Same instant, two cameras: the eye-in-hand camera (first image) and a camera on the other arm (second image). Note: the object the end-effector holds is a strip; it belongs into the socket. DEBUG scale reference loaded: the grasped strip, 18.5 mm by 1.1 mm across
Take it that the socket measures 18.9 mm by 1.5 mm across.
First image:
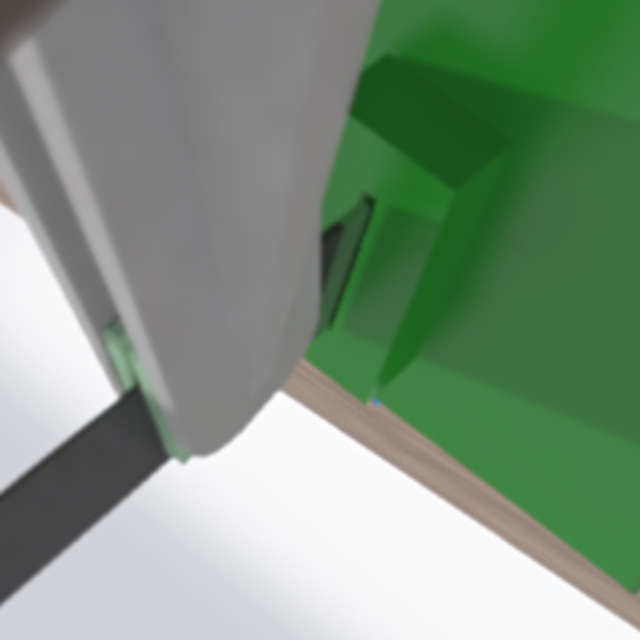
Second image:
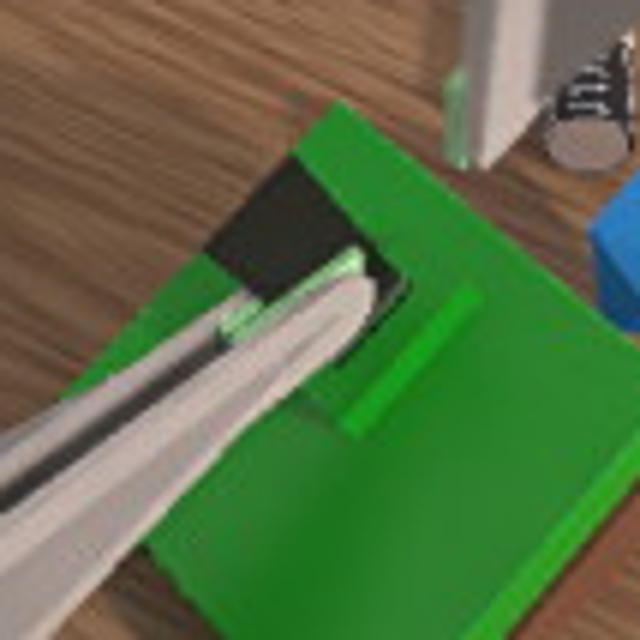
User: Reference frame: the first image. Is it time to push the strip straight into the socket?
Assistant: Yes. It's lined up and straight, so guide it straight in.

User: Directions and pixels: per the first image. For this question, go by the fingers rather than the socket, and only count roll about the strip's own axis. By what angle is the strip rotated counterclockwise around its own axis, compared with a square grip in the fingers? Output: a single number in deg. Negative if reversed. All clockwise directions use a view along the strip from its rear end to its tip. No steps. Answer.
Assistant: 0

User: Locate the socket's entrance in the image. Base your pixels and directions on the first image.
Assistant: (346, 264)

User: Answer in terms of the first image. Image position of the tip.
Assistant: (342, 268)

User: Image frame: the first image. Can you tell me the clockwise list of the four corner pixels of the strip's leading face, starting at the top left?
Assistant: (361, 200), (370, 206), (326, 330), (318, 324)

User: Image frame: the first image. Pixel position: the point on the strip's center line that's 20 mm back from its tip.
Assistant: (216, 373)

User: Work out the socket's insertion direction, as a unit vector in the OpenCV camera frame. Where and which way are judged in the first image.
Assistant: [0.59, -0.60, 0.55]

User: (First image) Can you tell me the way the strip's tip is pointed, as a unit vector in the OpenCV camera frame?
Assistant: [0.59, -0.59, 0.55]

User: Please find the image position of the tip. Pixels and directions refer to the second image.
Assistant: (371, 323)

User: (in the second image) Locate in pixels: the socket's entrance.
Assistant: (373, 324)

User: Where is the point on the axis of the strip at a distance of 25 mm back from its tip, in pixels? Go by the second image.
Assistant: (324, 277)

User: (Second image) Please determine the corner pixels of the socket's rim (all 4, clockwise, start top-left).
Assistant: (407, 281), (412, 286), (339, 368), (333, 363)

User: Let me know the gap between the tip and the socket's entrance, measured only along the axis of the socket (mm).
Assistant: 1 mm

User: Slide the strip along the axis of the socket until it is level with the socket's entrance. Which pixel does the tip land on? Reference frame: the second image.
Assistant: (373, 324)

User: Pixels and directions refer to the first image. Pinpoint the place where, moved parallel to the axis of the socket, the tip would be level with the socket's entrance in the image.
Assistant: (347, 264)
